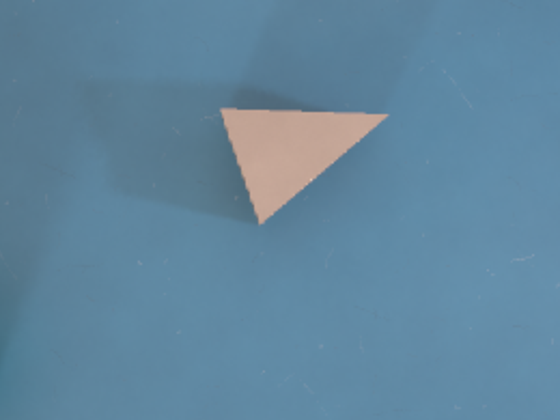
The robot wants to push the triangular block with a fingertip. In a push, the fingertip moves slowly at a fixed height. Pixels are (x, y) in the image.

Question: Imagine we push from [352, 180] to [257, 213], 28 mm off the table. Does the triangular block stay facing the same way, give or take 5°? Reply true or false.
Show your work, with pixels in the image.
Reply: In the image, it goes mostly left.
The center of mass is at [288, 153].
The push's line passes below the center of mass.
Pushing left, below the center of mass, turns it clockwise.
Answer: false
